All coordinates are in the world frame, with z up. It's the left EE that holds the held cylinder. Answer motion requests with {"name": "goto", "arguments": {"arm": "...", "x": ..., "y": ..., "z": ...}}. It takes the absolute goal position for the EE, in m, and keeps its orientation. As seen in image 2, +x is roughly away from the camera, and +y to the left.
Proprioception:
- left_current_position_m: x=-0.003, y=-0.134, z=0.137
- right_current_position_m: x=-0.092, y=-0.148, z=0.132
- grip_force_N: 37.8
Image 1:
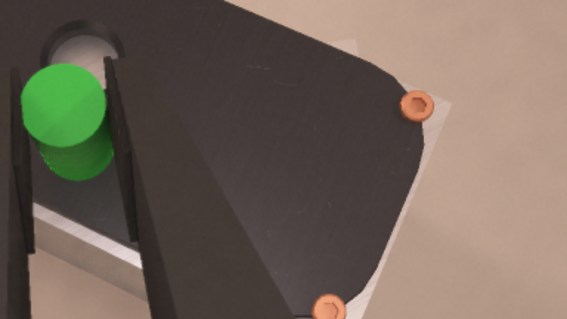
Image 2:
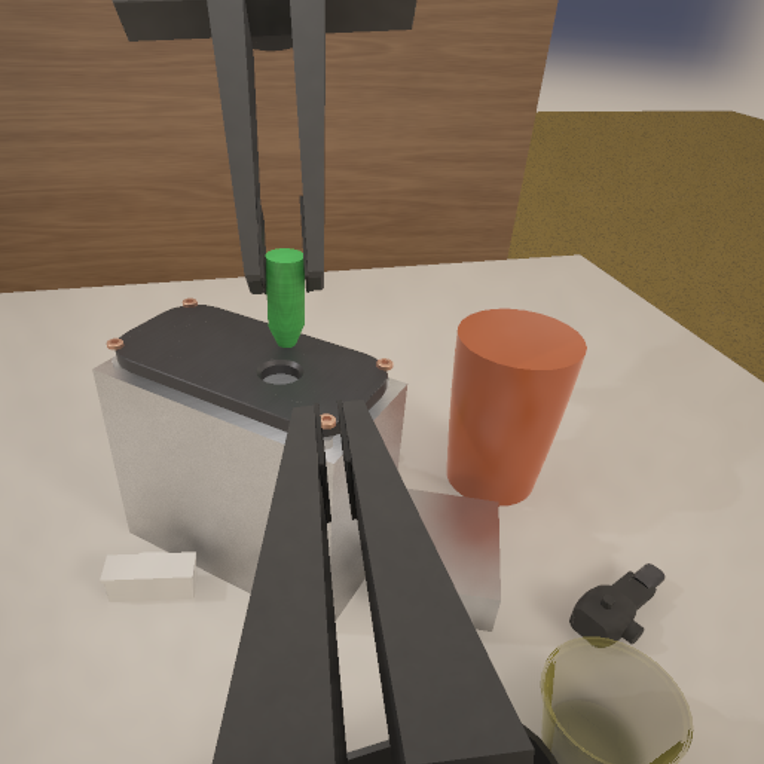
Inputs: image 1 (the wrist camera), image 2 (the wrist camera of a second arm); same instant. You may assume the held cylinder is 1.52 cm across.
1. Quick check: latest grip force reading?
37.8 N
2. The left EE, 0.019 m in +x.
{"name": "goto", "arguments": {"arm": "left", "x": 0.016, "y": -0.134, "z": 0.137}}
